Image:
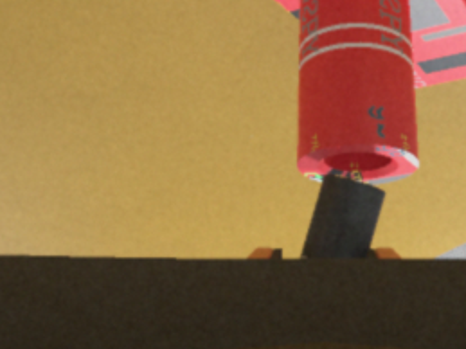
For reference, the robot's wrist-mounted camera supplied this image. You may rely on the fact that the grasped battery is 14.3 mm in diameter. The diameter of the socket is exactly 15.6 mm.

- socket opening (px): (358, 166)
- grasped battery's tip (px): (355, 182)
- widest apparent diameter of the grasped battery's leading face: 64 px
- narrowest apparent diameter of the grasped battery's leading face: 8 px
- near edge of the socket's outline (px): (357, 154)
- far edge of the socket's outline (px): (358, 177)
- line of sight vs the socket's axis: 70.3°
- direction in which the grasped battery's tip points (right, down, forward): [0.28, -0.96, 0.08]
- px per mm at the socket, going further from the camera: 1.5
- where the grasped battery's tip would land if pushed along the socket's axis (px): (355, 162)
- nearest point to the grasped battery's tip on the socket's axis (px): (358, 186)

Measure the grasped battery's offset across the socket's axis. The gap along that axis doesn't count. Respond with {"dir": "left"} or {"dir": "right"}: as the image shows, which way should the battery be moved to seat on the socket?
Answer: {"dir": "right"}

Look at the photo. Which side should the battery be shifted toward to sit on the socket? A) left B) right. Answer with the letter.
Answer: B

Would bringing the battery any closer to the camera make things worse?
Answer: Yes

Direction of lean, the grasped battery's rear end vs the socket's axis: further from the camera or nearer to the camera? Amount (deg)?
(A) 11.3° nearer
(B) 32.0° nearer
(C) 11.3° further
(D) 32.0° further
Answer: C

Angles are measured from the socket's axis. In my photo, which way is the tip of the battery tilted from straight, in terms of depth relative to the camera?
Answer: Toward the camera

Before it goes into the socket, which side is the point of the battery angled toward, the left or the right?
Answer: It's angled toward the right.

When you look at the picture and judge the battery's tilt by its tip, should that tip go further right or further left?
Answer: The tip should go further left.
